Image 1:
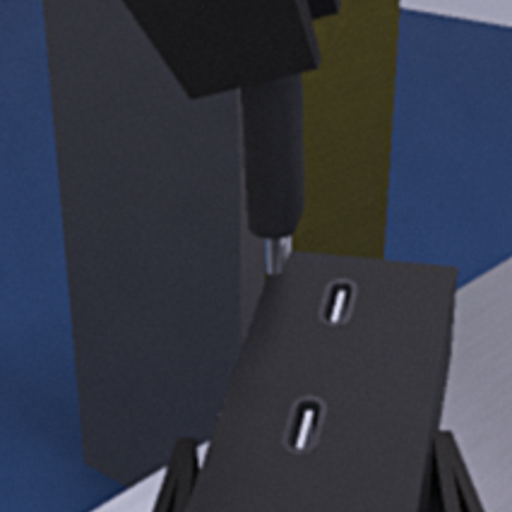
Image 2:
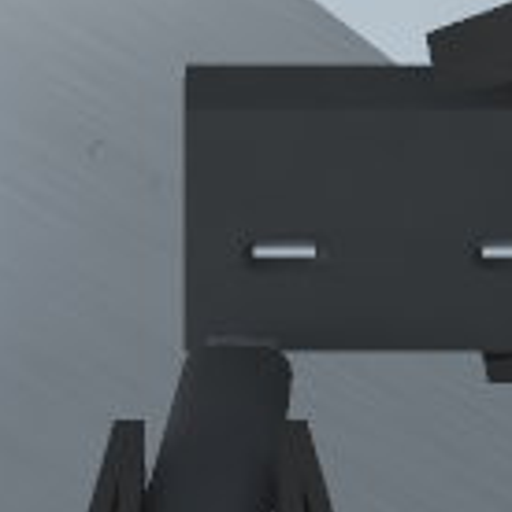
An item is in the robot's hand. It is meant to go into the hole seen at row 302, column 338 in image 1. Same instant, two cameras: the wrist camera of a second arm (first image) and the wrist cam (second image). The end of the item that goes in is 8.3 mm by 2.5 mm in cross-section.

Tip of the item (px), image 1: (278, 260)
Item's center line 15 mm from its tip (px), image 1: (274, 169)
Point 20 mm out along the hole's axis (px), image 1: (335, 187)
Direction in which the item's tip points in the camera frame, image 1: [0.02, 0.77, 0.63]
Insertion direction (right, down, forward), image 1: [0.04, 0.71, 0.71]
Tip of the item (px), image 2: (243, 347)
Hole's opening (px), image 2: (284, 254)
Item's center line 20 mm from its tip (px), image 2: (226, 427)
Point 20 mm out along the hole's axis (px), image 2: (292, 325)
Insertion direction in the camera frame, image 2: [0.01, -0.41, 0.91]
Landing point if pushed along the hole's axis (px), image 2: (243, 336)
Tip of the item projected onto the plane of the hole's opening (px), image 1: (279, 276)
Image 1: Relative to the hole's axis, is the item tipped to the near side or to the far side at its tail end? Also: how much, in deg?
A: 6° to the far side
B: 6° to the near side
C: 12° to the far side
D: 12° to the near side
A
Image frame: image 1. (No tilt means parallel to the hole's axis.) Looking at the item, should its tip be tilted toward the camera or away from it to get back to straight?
away
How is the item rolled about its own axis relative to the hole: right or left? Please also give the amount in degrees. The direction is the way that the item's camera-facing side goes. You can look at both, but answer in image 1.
0°
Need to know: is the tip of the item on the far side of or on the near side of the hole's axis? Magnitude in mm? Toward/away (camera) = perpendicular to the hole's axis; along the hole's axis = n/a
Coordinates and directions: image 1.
6.5 mm to the far side
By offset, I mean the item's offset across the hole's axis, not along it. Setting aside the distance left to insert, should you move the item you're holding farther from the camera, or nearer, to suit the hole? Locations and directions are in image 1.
Nearer
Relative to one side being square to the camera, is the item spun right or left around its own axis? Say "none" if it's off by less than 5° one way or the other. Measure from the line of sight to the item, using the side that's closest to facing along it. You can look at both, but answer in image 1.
Left
